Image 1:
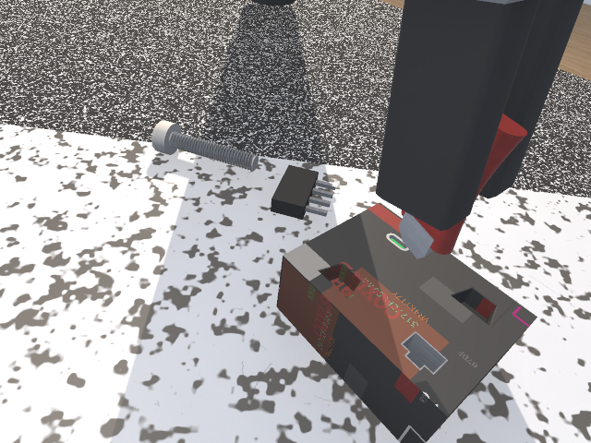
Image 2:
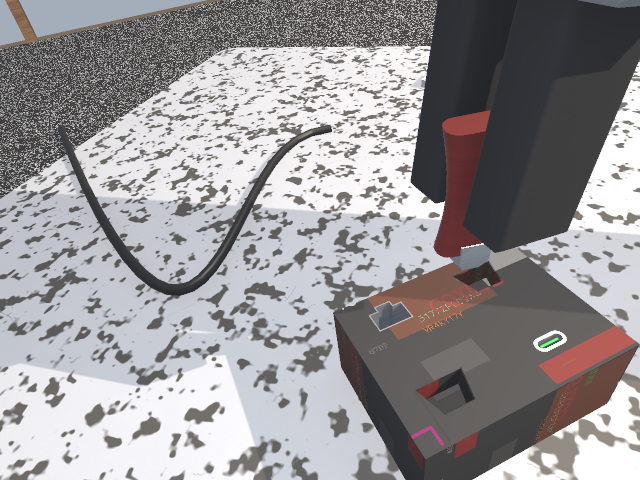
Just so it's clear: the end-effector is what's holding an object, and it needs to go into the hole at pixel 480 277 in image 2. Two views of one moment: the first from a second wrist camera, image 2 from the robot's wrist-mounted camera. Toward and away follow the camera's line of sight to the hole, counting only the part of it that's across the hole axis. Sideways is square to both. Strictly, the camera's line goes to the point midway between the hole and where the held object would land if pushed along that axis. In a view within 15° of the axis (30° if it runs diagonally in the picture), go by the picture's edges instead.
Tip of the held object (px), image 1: (415, 248)
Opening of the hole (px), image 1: (342, 277)
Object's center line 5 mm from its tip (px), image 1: (421, 237)
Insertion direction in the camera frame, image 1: [-0.10, 0.73, 0.67]
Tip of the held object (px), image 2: (467, 262)
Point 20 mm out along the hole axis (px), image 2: (487, 233)
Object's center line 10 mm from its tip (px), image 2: (470, 239)
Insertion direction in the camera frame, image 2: [0.12, 0.77, 0.63]
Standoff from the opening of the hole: 23.3 mm
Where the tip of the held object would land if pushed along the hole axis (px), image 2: (460, 314)
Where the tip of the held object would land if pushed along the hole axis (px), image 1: (395, 294)

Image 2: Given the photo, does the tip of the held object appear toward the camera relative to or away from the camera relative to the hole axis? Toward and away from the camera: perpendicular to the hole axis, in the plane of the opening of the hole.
Toward

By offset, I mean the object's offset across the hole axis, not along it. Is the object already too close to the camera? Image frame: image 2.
Yes

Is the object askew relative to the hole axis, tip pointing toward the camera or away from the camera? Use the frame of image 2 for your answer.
Away

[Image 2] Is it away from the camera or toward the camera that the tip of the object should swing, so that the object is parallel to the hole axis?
Toward

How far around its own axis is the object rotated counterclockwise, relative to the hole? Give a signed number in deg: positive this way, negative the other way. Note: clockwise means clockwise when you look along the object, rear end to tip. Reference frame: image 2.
-16

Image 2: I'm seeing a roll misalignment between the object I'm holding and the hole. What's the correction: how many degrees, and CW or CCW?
16° CCW
